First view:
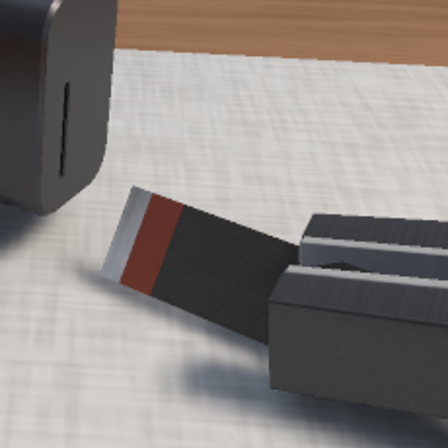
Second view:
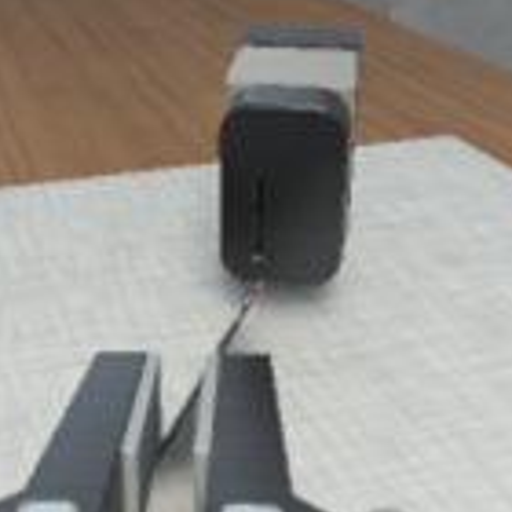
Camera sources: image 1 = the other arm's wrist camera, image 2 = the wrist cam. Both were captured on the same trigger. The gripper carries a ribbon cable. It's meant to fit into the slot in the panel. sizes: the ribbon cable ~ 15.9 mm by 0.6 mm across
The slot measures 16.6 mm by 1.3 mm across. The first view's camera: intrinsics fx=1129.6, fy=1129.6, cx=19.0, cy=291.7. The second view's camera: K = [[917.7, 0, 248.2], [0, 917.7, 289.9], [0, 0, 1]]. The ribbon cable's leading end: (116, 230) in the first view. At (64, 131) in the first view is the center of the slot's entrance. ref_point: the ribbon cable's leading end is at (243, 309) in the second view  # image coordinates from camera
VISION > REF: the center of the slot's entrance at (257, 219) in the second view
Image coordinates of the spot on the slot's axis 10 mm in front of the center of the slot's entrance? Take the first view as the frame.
(118, 145)

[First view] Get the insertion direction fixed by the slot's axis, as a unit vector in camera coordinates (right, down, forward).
[-0.86, -0.30, 0.42]

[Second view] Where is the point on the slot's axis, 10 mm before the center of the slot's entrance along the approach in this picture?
(252, 240)

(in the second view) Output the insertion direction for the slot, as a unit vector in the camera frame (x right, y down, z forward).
[0.11, -0.47, 0.88]

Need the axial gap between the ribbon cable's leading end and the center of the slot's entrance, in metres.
0.012 m

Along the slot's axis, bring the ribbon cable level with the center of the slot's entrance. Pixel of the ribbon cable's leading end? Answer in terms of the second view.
(249, 282)

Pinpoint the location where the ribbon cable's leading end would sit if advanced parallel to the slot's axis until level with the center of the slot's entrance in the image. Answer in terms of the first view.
(56, 211)

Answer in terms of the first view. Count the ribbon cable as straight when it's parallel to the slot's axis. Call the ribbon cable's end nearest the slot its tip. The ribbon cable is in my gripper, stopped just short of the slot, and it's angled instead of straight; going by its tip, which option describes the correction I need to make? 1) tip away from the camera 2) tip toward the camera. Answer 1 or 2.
2

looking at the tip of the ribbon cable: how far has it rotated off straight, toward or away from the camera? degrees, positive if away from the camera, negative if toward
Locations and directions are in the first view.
+8°

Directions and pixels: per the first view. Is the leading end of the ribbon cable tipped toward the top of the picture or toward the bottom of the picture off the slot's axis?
Up

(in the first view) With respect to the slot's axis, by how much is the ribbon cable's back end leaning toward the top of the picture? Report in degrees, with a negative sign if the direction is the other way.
-4

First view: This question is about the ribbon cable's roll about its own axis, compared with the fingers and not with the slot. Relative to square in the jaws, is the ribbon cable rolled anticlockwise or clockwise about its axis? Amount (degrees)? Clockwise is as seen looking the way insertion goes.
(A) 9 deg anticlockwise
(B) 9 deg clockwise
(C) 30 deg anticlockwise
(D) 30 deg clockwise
D

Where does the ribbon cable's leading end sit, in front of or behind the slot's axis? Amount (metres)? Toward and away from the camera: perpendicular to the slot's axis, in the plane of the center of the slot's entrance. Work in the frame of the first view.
Behind, 0.006 m

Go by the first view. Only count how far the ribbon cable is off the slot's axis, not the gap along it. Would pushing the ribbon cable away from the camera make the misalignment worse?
Yes

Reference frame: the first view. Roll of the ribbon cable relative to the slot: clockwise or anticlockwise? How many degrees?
Clockwise, 30 deg

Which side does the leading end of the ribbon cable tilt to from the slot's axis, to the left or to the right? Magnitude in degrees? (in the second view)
Right, 8 deg

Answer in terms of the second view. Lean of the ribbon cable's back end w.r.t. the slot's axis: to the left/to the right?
Left
